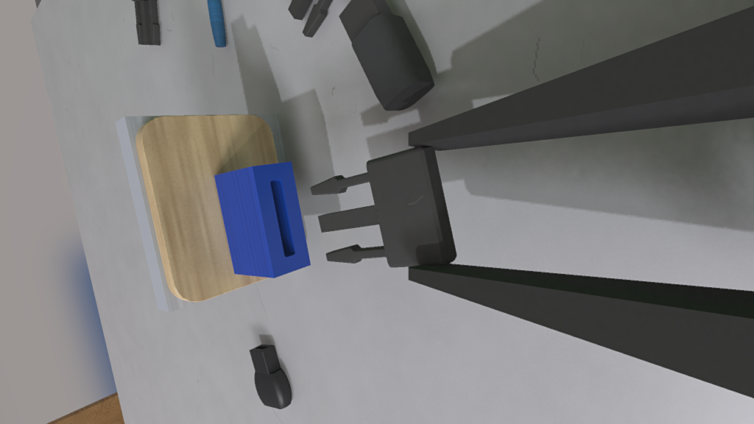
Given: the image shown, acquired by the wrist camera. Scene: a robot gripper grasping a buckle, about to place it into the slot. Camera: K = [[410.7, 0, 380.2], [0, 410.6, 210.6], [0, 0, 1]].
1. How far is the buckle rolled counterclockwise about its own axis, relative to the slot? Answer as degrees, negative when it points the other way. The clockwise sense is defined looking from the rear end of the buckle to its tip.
0

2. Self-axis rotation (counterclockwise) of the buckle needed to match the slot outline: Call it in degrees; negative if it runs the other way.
0

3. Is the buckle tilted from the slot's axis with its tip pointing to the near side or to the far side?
near side

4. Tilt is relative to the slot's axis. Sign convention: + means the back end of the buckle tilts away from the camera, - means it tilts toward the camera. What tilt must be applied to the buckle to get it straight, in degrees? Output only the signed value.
-2

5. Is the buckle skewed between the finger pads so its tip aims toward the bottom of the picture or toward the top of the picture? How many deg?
down, 7°

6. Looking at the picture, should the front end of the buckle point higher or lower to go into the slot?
higher

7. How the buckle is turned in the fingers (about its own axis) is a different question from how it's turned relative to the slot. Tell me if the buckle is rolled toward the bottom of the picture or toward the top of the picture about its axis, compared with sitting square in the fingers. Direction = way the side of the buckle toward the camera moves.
down
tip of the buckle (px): (323, 223)
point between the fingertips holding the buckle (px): (422, 206)
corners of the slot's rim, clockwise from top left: (269, 180), (281, 179), (295, 254), (284, 257)
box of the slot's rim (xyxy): [269, 179, 295, 257]
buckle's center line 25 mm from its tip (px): (371, 215)
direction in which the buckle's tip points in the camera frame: [-0.75, 0.13, 0.65]
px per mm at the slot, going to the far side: 2.0
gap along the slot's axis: 26.4 mm
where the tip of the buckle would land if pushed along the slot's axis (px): (283, 225)
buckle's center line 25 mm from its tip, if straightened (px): (370, 220)
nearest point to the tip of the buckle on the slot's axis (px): (322, 215)
